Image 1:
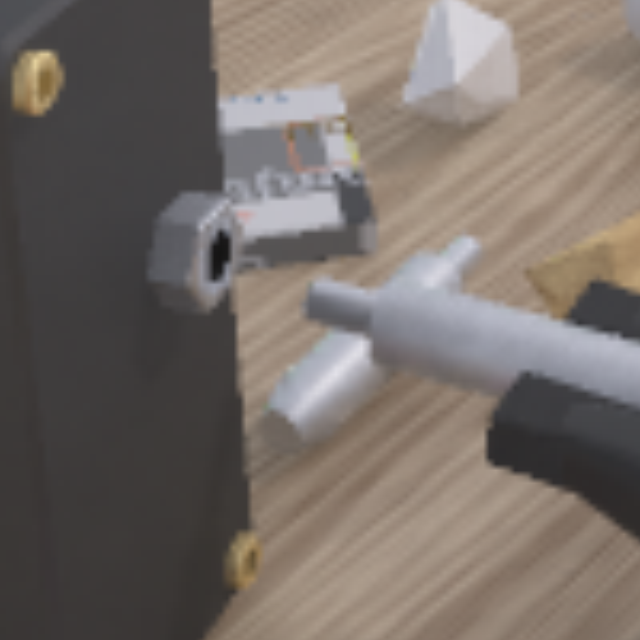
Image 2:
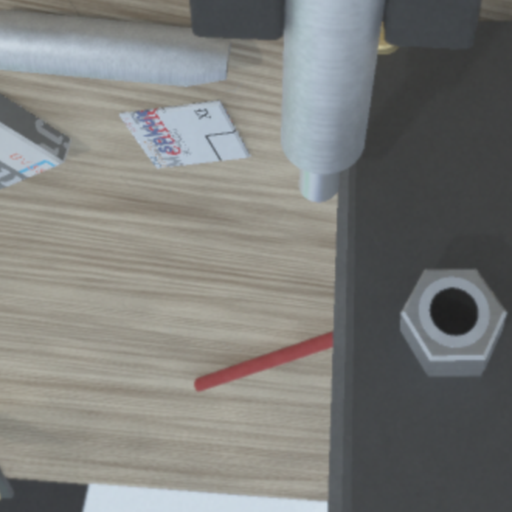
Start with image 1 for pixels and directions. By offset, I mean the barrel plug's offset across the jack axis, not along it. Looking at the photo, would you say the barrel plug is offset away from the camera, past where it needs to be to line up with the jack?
Yes
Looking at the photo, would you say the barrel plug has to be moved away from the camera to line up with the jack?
No
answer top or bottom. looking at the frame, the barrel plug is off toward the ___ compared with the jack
bottom
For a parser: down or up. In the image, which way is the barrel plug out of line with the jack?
down
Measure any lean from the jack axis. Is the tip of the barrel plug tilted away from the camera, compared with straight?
Yes
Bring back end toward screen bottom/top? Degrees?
Toward screen top, 6.0°
